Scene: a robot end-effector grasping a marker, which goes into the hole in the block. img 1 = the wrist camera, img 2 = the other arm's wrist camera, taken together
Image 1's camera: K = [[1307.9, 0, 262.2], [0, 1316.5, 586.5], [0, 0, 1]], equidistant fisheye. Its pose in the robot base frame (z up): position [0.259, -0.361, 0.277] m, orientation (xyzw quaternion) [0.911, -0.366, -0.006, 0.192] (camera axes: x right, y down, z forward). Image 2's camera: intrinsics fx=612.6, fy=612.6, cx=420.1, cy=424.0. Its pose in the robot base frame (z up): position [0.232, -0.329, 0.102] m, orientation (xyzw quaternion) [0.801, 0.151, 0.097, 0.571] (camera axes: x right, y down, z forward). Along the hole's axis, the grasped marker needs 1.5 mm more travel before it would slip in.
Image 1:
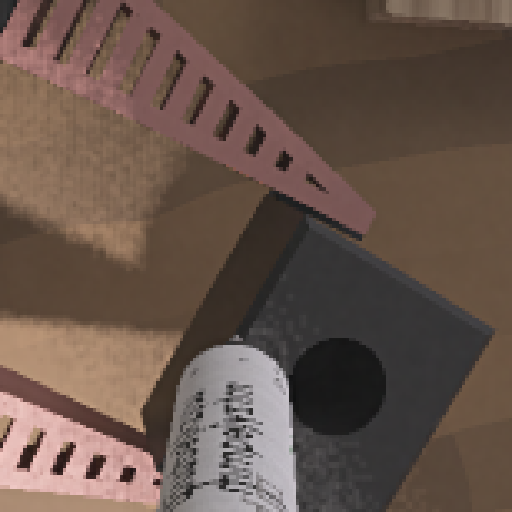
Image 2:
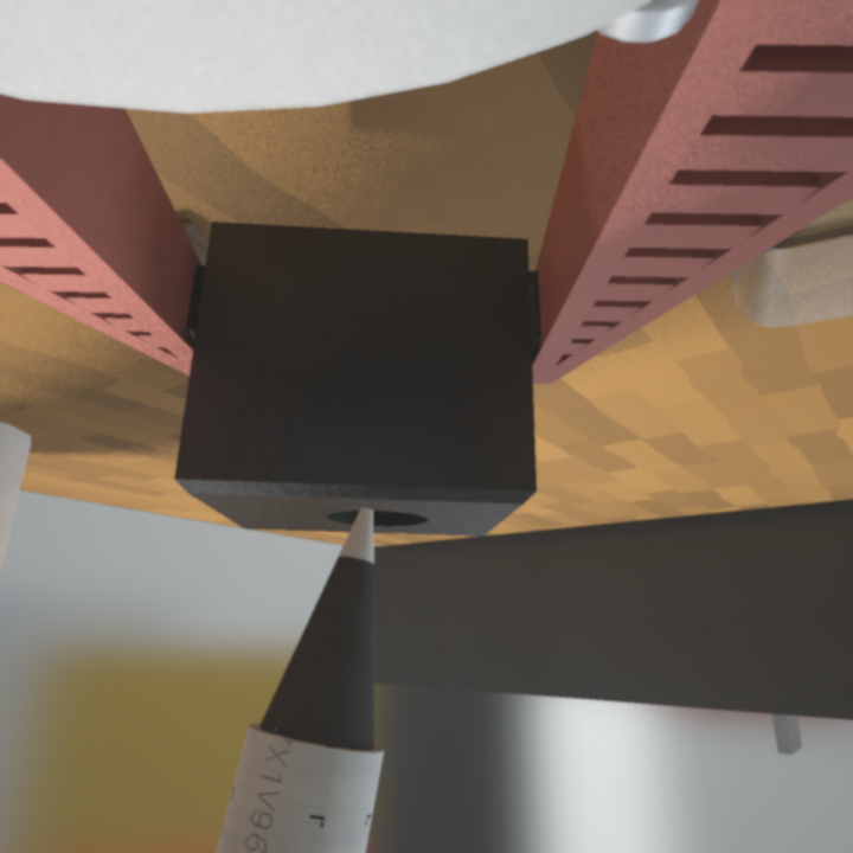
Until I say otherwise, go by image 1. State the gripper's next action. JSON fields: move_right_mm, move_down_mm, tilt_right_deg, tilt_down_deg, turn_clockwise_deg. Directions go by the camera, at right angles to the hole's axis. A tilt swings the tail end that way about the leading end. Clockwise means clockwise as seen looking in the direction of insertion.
{"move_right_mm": 15.7, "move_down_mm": 7.9, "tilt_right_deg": 9, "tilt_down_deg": -6, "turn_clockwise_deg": 0}
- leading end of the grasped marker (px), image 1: [236, 340]
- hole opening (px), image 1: [337, 387]
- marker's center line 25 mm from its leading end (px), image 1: [233, 397]
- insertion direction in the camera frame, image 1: [-0.15, -0.37, 0.92]
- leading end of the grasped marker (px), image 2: [367, 509]
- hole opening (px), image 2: [377, 519]
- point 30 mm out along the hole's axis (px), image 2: [368, 738]
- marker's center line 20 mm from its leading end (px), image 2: [329, 682]
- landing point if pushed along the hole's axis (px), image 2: [367, 497]
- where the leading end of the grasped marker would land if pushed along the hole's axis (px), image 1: [235, 339]
